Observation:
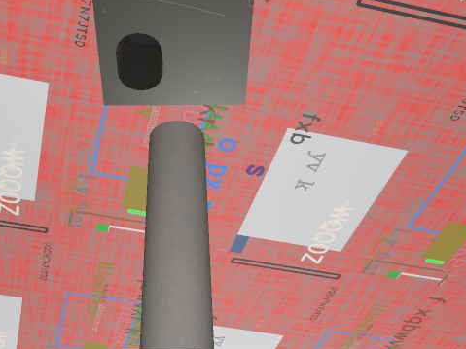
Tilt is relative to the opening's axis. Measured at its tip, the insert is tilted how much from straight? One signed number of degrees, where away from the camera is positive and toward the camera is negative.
-5°
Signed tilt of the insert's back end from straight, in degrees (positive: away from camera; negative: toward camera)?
+5°
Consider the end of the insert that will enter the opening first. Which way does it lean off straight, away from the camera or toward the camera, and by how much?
Toward the camera, 5°
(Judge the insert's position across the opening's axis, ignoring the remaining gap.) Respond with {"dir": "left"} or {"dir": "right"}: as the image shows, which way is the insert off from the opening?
{"dir": "right"}
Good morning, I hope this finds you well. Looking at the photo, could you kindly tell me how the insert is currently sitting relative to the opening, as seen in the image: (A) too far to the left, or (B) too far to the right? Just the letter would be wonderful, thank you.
B
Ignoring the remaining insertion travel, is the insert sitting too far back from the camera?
No.
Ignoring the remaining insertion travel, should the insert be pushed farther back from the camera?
Yes.
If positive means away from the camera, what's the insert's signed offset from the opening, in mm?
-3.3 mm
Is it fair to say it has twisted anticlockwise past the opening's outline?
Yes
